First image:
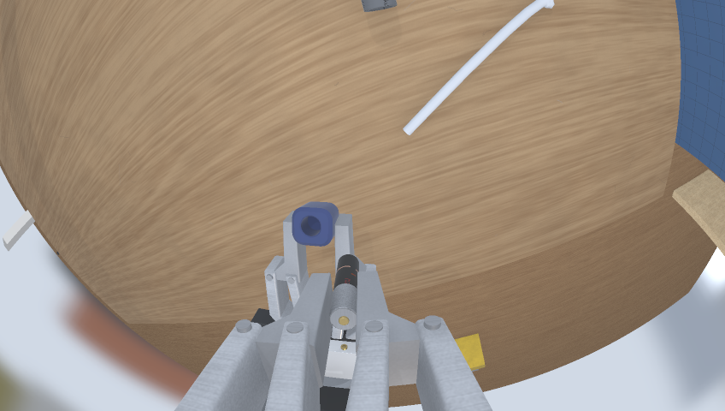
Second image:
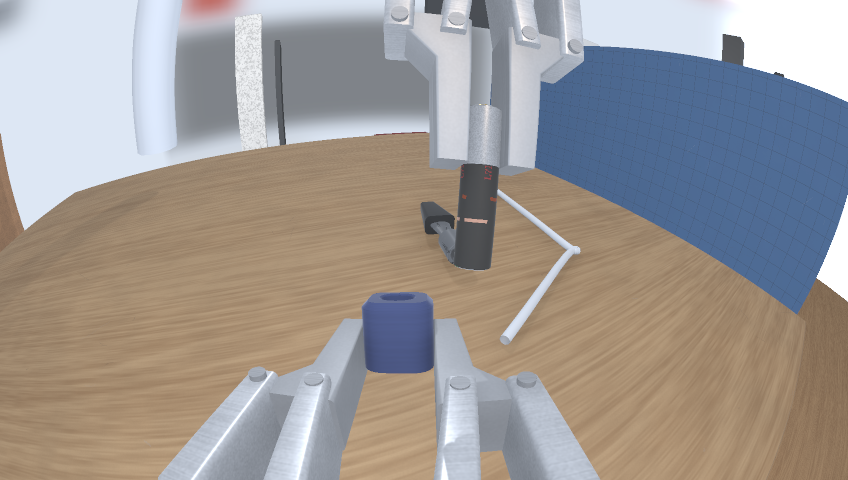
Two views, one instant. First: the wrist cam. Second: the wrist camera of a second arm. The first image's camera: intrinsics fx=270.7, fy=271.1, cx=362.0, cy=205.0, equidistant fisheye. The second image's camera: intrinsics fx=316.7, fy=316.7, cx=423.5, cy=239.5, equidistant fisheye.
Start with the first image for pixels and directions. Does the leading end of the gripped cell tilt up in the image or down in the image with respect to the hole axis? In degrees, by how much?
Up, 5.5°
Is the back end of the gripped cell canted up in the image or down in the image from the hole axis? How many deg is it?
Down, 5.5°
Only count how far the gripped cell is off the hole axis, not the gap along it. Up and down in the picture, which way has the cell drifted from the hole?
Down
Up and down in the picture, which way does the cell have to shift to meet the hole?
Up
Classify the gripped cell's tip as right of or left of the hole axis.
Right
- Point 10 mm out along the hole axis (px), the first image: (305, 231)
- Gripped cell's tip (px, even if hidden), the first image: (348, 263)
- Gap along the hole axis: 11 mm
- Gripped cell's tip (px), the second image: (471, 266)
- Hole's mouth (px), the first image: (310, 226)
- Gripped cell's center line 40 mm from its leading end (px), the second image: (482, 123)
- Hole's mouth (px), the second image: (397, 296)
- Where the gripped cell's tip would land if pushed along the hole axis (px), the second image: (471, 305)
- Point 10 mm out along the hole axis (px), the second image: (396, 266)
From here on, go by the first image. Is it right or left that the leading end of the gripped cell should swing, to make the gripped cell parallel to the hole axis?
Right
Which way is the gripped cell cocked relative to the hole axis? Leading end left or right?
Left
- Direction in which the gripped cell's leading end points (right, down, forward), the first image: [-0.01, -0.25, 0.97]
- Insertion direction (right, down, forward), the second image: [0.02, 1.00, 0.03]
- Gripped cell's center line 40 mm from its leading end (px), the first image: (344, 312)
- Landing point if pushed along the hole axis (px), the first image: (351, 255)
